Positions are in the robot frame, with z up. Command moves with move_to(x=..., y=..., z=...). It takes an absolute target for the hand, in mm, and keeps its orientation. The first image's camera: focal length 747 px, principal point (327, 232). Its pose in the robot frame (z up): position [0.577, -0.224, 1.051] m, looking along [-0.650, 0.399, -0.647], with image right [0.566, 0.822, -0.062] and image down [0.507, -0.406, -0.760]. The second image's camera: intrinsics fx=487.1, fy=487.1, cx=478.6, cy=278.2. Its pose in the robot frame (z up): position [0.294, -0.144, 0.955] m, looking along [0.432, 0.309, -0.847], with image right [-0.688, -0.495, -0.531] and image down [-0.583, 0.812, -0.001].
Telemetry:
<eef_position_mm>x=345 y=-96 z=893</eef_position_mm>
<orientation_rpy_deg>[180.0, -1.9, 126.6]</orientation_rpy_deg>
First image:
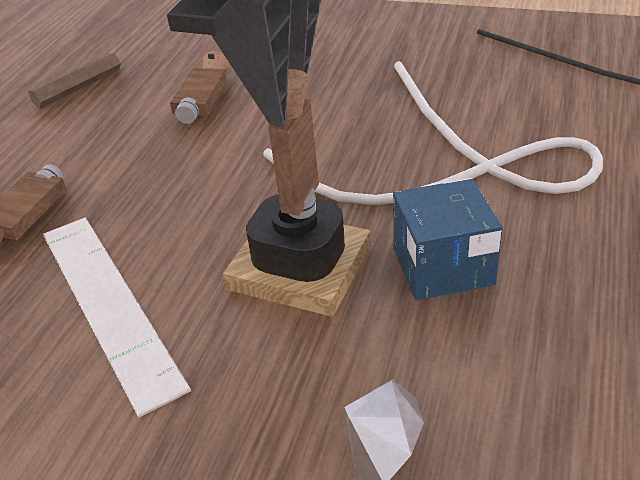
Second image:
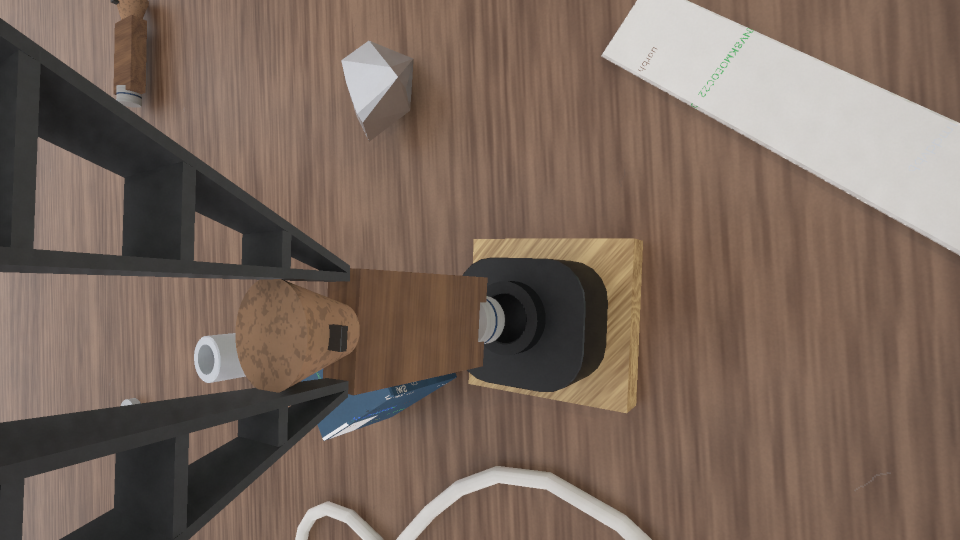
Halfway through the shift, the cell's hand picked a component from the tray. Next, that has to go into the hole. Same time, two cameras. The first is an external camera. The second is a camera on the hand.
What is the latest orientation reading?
[180.0, -1.9, 126.6]
